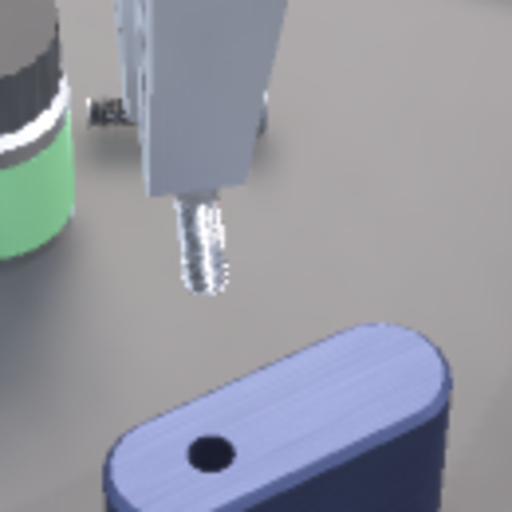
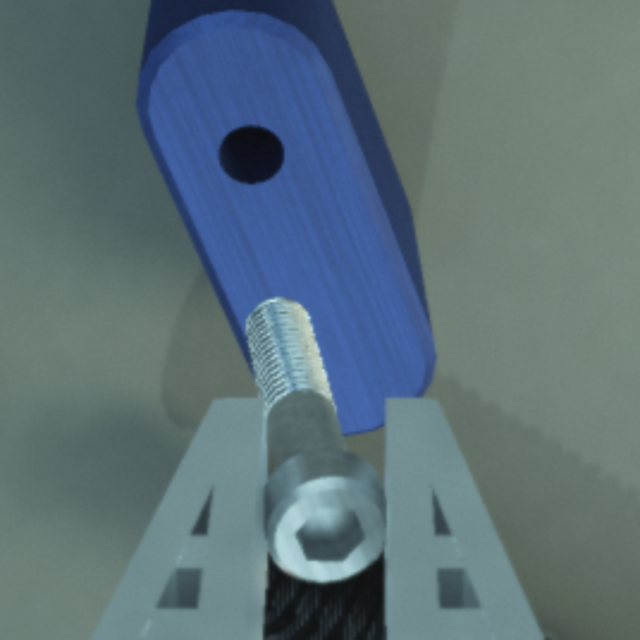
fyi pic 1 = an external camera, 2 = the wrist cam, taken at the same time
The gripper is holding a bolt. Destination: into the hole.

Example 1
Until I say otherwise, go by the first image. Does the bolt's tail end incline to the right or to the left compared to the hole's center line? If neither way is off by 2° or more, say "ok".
Left
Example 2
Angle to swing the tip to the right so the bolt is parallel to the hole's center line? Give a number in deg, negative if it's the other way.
-4
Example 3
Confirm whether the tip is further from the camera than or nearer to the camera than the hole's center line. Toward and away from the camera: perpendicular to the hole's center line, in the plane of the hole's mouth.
Further
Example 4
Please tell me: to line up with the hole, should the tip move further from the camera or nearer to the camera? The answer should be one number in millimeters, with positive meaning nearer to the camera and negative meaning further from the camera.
+2.4
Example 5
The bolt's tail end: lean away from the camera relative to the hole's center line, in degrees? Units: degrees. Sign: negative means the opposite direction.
+6
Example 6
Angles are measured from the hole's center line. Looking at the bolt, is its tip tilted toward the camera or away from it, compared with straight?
toward
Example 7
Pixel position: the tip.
(206, 282)
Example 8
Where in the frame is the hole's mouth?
(211, 453)
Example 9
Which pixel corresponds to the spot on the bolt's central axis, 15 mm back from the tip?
(196, 194)
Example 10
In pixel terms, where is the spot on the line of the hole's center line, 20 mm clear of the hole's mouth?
(209, 361)
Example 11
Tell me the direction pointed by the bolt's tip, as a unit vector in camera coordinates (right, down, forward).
[0.05, 0.61, 0.79]
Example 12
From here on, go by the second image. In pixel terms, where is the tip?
(277, 325)
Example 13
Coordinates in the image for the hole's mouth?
(251, 154)
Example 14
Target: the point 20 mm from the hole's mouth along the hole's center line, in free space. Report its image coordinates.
(250, 249)
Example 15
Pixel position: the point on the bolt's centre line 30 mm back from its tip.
(329, 531)
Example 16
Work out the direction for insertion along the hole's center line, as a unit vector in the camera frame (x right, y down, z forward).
[-0.06, -0.44, 0.90]
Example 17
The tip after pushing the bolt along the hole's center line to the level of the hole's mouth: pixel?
(274, 155)
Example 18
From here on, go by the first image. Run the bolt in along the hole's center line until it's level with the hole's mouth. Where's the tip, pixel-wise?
(208, 440)
